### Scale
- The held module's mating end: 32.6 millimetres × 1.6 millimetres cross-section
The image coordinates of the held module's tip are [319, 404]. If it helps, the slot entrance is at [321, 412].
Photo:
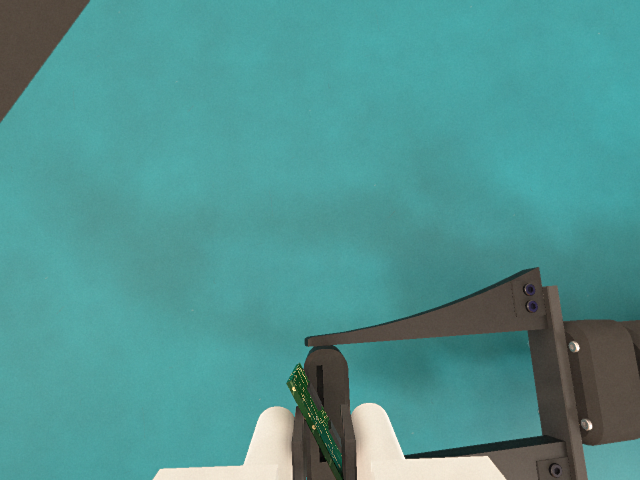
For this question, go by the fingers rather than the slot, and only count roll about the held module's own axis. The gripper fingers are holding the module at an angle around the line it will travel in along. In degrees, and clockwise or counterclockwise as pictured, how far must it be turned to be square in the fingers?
27 degrees, clockwise
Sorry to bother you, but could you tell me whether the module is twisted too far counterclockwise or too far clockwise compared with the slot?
Counterclockwise
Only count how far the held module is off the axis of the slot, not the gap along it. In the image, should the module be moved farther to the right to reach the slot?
Yes
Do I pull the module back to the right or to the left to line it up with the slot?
right
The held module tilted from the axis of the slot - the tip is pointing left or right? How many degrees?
0 deg
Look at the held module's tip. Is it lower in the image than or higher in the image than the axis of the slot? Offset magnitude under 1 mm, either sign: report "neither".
higher
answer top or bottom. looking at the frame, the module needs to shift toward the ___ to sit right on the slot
bottom
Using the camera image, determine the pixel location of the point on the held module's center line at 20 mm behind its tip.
[319, 415]
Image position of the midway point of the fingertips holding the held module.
[323, 436]
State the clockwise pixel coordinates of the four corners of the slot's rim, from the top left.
[316, 365], [322, 365], [326, 462], [319, 462]
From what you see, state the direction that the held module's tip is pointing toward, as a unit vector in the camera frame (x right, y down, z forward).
[0.00, 0.18, 0.98]
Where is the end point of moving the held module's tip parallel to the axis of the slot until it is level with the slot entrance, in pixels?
[319, 404]
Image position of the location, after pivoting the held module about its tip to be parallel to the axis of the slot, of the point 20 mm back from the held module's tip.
[319, 415]
